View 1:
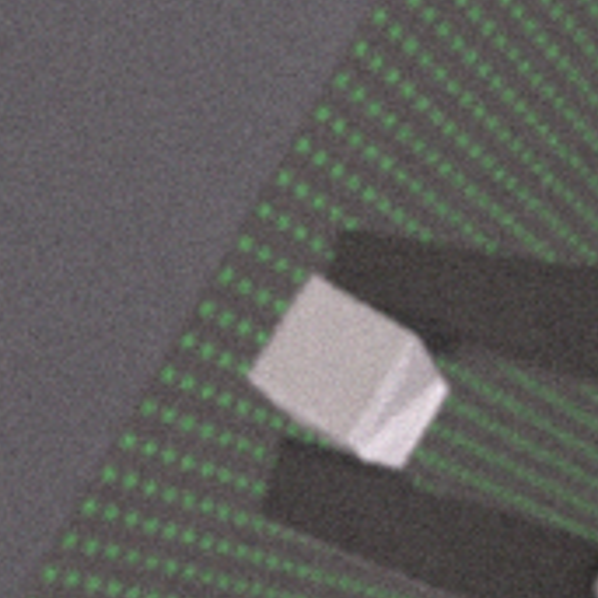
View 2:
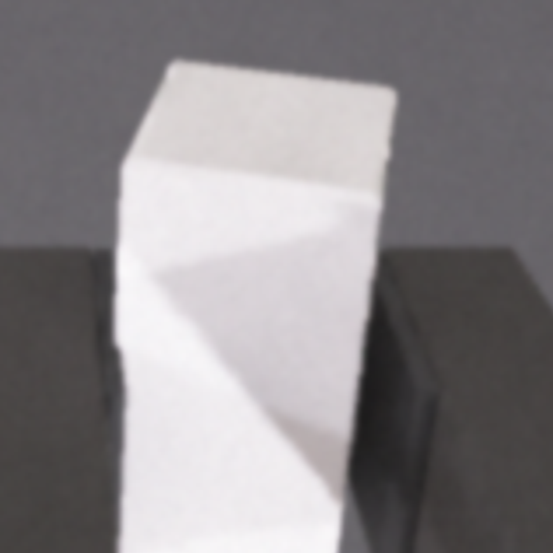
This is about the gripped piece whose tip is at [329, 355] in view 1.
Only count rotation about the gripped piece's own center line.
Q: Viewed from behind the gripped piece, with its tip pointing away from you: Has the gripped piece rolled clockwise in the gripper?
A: No
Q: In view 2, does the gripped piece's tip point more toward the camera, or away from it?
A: Toward
